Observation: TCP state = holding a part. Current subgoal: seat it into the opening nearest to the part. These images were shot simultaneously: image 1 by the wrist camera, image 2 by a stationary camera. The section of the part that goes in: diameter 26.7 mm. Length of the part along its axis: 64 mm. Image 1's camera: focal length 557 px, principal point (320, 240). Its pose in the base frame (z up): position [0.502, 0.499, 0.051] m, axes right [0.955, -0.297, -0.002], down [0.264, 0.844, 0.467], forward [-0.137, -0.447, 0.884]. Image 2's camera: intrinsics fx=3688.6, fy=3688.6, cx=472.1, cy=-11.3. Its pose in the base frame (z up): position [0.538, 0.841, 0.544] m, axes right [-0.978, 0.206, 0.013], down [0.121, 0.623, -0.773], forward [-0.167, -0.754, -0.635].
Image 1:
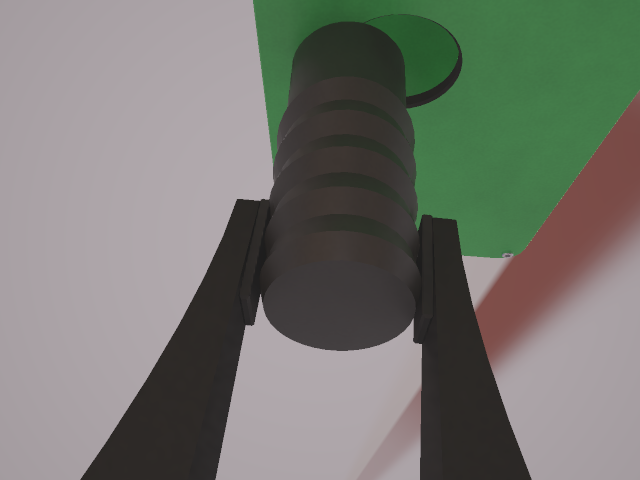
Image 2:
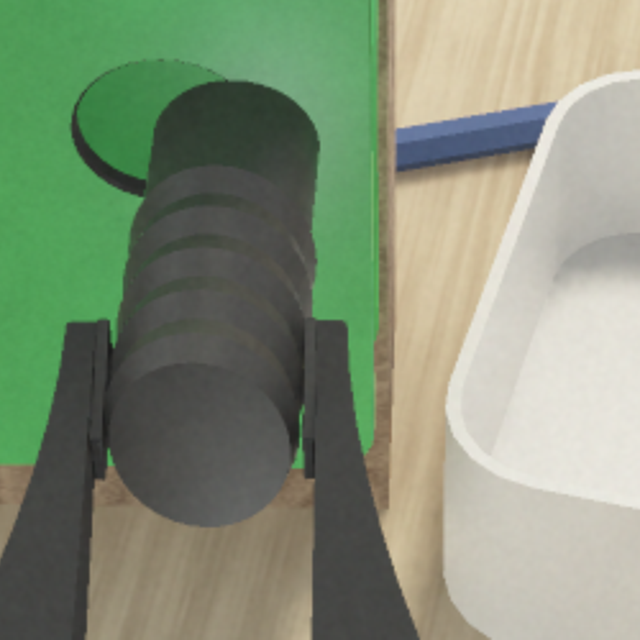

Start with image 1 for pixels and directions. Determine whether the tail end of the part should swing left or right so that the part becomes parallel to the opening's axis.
Left
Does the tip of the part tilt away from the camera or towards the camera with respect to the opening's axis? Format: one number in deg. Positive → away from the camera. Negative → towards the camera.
+4
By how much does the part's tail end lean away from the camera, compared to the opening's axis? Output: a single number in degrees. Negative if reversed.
-4
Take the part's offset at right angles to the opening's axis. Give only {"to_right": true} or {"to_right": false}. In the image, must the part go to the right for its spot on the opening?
{"to_right": true}
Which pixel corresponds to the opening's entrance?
(397, 66)
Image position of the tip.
(348, 66)
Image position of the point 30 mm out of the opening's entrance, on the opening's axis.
(394, 169)
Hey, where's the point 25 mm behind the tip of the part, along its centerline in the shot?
(345, 146)
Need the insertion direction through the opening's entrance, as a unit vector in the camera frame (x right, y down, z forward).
[0.09, -0.88, 0.47]
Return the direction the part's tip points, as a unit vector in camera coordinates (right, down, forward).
[0.05, -0.85, 0.53]
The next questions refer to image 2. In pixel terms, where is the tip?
(237, 136)
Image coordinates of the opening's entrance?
(165, 131)
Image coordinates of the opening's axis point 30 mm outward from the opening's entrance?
(151, 260)
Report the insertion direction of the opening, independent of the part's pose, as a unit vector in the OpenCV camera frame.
[0.01, -0.63, 0.77]
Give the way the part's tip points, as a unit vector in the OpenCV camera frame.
[0.04, -0.69, 0.73]
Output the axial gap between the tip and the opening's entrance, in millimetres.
1.1
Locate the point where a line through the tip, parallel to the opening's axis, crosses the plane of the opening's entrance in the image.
(237, 131)
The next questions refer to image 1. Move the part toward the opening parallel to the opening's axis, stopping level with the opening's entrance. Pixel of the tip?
(348, 63)
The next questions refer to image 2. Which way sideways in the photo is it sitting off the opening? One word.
right
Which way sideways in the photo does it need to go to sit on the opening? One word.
left
